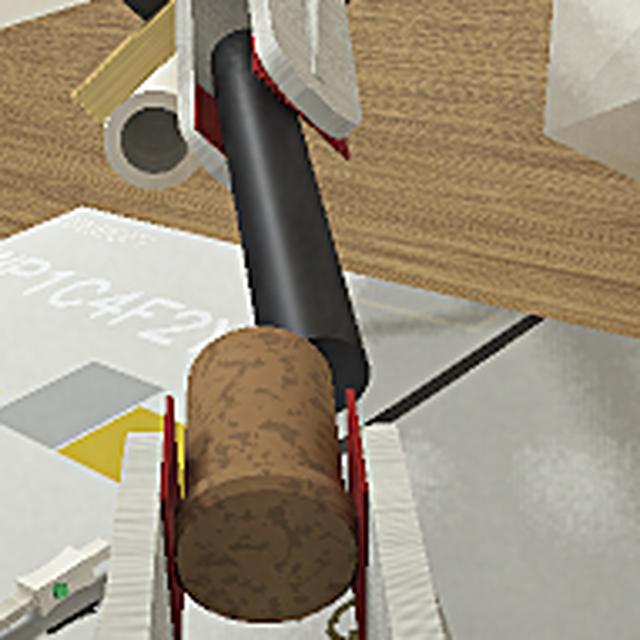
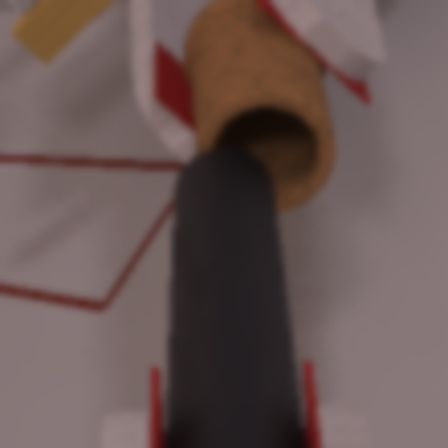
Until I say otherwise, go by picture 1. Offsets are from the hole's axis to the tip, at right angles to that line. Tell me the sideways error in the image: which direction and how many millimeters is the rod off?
Right, 7.6 mm

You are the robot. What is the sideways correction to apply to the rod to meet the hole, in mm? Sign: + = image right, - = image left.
-7.6 mm

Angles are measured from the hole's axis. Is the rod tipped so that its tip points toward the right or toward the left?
Its tip points toward the right.

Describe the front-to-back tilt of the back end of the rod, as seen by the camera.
Leaning toward the camera

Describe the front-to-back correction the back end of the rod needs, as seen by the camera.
Leaning away from the camera

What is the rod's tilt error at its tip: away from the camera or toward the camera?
The tip is off by 6° away from the camera.
